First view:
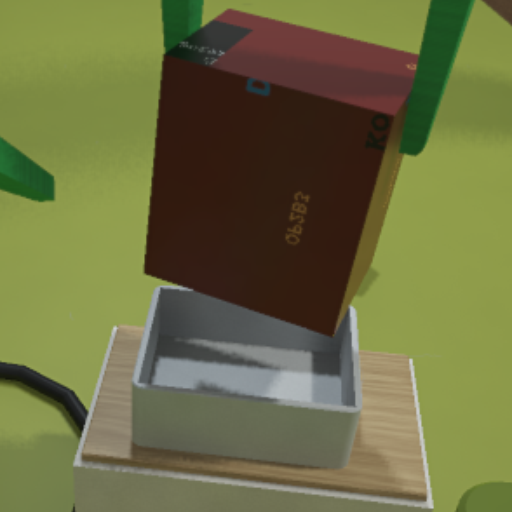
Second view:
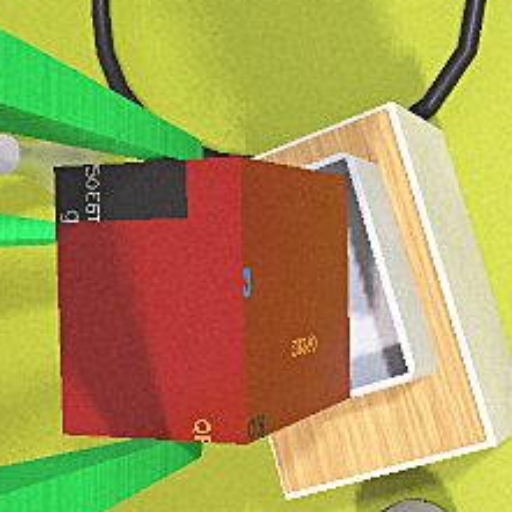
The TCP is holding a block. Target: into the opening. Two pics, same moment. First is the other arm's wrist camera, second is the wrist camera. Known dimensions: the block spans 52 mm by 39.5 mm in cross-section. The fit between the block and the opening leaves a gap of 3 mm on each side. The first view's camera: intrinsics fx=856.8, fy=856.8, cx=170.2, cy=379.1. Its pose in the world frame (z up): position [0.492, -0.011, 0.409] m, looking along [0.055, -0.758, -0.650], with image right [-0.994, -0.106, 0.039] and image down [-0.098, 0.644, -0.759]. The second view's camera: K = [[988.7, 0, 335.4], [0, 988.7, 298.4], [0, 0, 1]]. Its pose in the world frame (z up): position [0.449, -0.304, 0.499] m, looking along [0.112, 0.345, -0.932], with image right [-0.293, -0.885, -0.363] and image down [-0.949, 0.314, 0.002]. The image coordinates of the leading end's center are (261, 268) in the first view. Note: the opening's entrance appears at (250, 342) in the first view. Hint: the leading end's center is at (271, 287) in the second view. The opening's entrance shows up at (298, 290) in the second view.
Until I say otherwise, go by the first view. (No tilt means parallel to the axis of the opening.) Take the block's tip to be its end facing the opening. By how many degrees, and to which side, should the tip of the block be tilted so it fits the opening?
3° to the right

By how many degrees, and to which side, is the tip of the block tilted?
3° to the left

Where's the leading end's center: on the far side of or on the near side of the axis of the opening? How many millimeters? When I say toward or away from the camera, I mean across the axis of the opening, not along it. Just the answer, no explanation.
Far side, 2.9 mm

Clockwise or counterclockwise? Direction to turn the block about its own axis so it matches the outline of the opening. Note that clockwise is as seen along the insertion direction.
Counterclockwise

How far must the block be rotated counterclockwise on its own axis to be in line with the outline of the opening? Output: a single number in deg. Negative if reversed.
17
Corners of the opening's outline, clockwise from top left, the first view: (160, 287), (349, 307), (355, 407), (137, 382)
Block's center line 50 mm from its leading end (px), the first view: (296, 87)
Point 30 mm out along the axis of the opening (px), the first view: (261, 252)
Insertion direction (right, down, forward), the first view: [-0.04, 0.76, 0.65]
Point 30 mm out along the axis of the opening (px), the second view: (248, 289)
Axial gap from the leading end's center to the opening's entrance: 23.4 mm
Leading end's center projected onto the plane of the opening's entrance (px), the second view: (309, 288)
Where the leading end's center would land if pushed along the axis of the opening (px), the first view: (252, 336)

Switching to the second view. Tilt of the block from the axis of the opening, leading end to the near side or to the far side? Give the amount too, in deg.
Far side, 1°
